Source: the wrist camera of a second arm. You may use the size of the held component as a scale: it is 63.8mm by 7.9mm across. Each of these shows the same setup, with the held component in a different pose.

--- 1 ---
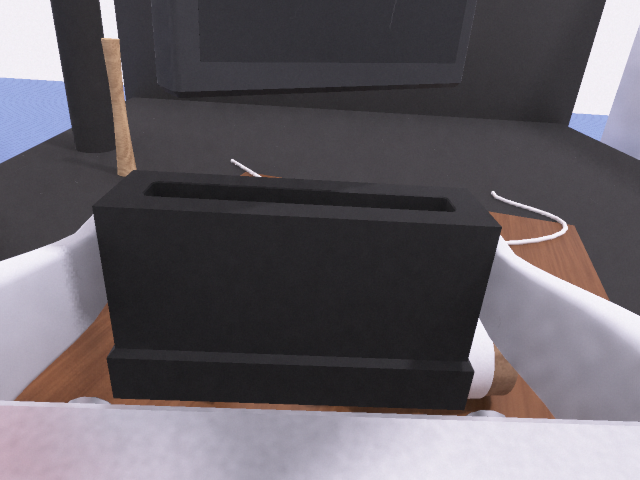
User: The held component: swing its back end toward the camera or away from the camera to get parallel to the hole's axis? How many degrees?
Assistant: 0 degrees
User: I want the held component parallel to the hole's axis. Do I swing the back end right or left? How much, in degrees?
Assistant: left, 1 degree
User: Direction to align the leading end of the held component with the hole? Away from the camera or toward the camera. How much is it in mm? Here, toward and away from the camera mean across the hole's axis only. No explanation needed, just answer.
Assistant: away, 3.5 mm
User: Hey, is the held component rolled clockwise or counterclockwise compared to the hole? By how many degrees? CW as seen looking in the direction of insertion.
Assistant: counterclockwise, 35 degrees

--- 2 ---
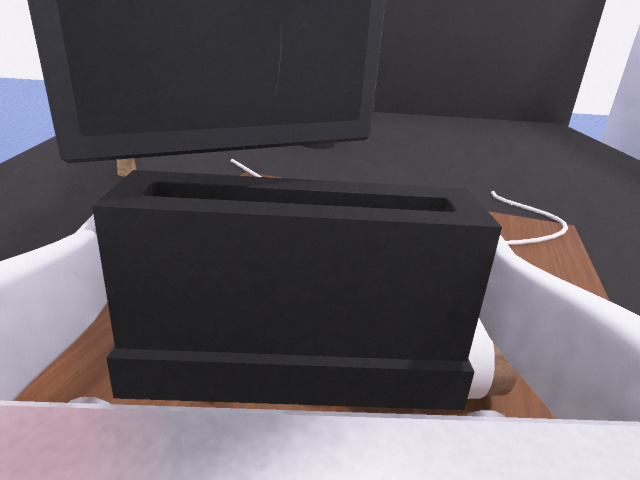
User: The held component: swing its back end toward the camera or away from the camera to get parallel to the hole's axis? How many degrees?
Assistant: away, 2 degrees
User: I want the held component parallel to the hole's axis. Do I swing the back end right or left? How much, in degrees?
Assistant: 0 degrees
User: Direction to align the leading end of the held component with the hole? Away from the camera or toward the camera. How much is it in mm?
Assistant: toward, 4.8 mm
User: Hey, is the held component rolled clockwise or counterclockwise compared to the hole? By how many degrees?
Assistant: counterclockwise, 25 degrees

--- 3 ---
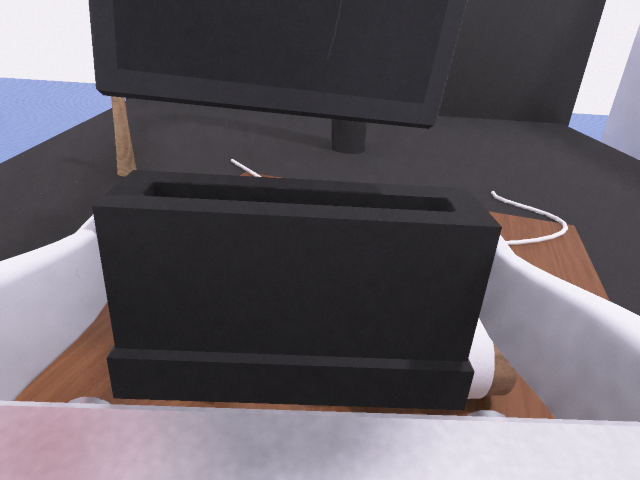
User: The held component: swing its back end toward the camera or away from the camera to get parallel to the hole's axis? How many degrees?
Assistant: away, 3 degrees
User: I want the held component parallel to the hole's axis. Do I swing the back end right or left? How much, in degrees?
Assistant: left, 4 degrees
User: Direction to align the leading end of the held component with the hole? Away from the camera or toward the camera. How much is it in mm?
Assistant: away, 0.2 mm
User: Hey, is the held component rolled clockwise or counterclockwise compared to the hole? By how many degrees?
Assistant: counterclockwise, 8 degrees

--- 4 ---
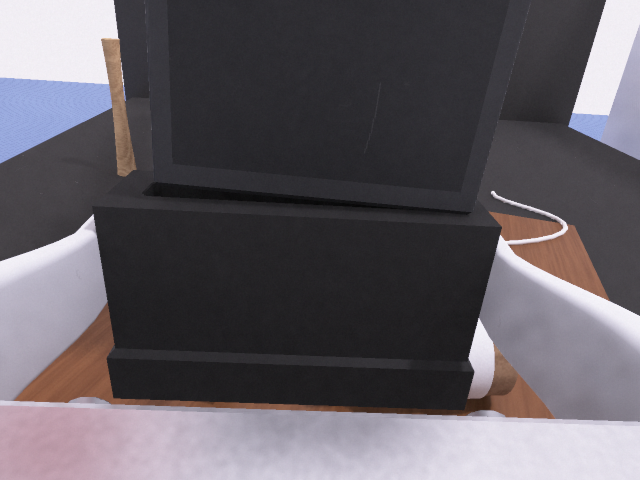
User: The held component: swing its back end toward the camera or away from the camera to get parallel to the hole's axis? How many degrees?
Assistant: 0 degrees
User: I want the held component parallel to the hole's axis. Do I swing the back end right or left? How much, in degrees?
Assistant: left, 3 degrees
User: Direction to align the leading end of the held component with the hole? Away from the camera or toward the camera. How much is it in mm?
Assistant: away, 3.2 mm
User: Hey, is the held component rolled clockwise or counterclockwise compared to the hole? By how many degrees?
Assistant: 0 degrees

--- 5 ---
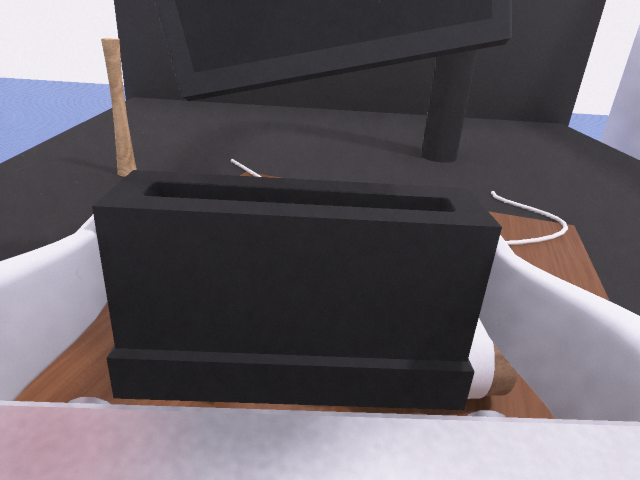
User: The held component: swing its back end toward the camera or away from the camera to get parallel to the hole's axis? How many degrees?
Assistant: 0 degrees
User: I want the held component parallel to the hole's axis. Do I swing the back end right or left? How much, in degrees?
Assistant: right, 13 degrees
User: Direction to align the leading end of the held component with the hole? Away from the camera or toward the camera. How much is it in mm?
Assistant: toward, 4.5 mm
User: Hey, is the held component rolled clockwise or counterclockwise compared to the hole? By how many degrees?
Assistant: 0 degrees

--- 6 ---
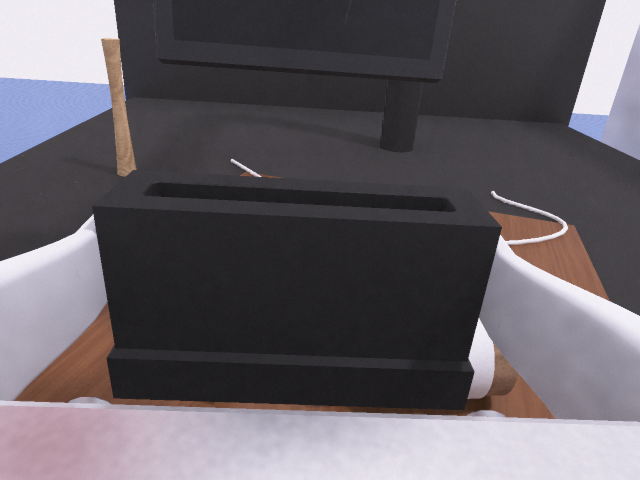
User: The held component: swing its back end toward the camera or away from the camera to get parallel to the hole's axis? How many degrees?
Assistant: 0 degrees
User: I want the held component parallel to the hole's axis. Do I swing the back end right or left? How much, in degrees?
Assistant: left, 1 degree
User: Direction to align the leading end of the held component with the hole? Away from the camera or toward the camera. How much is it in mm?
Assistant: toward, 19.8 mm
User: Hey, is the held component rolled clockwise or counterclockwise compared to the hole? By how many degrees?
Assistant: counterclockwise, 5 degrees

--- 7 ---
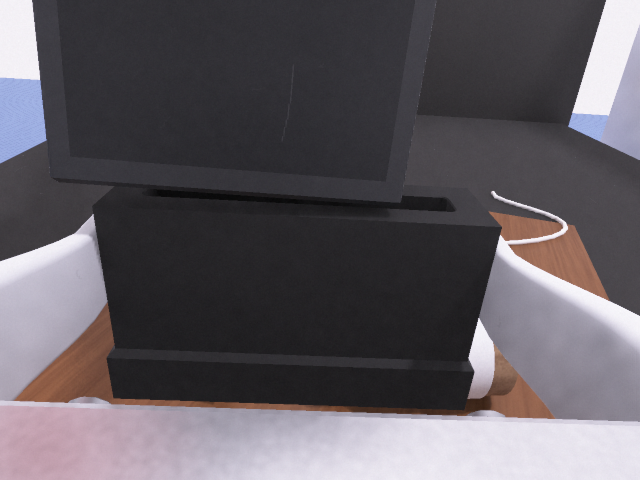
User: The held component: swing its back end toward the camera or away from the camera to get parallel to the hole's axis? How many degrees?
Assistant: toward, 5 degrees
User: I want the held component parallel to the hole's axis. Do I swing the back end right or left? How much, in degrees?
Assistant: left, 3 degrees
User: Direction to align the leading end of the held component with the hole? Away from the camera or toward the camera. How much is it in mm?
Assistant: away, 7.6 mm
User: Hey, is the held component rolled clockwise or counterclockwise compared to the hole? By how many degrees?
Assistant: counterclockwise, 5 degrees
